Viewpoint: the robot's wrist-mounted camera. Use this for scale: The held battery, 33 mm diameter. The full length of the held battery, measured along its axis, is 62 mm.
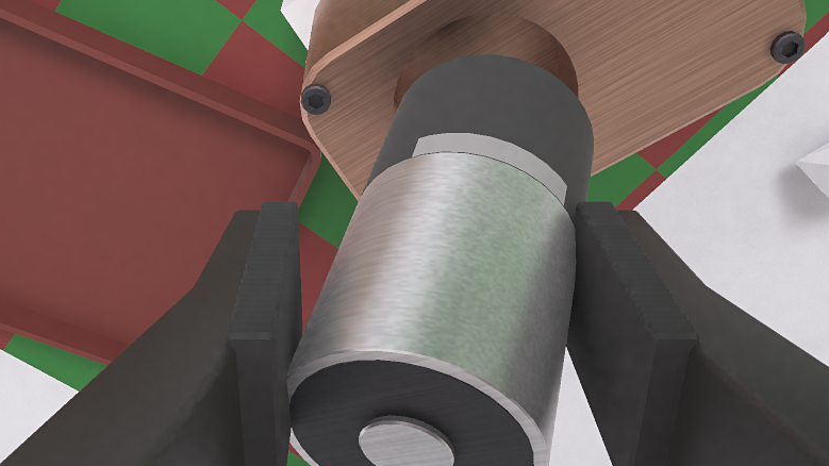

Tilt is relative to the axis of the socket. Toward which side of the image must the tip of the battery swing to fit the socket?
Left
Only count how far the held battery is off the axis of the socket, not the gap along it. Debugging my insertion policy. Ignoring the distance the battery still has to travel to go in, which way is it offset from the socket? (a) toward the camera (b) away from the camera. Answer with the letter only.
a
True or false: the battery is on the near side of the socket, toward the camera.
True
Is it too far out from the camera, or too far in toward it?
Too far in toward the camera, 1 mm.
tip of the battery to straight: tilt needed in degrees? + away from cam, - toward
+7°
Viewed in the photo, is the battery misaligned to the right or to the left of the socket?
Left
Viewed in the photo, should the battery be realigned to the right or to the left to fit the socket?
Right
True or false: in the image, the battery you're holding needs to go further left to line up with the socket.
False
